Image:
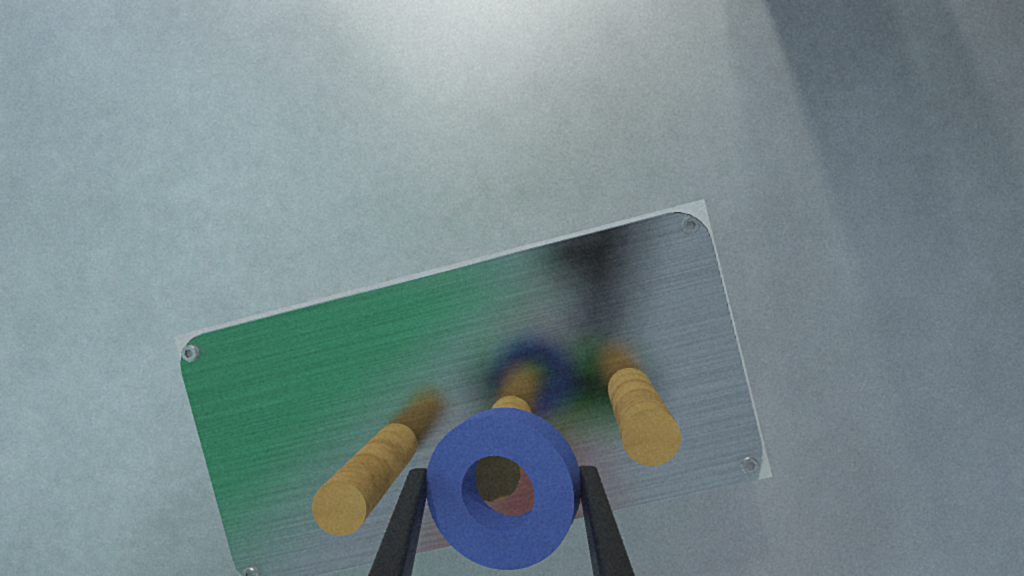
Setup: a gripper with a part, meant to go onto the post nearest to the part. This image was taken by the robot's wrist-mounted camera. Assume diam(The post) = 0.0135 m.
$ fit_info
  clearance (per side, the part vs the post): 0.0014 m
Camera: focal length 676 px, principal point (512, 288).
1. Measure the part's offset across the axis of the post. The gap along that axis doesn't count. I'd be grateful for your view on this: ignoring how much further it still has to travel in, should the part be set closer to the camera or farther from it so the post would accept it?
farther
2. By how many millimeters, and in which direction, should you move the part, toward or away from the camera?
2 mm away from the camera
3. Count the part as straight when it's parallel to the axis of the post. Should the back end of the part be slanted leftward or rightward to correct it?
It should be slanted rightward.
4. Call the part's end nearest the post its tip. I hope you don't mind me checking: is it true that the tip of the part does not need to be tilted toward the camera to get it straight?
Yes
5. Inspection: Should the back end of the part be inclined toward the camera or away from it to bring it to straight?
The back end should be inclined 4° toward the camera.
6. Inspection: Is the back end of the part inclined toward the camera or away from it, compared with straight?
The back end is inclined 4° away from the camera.
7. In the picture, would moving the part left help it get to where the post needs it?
Yes
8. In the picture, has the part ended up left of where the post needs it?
No
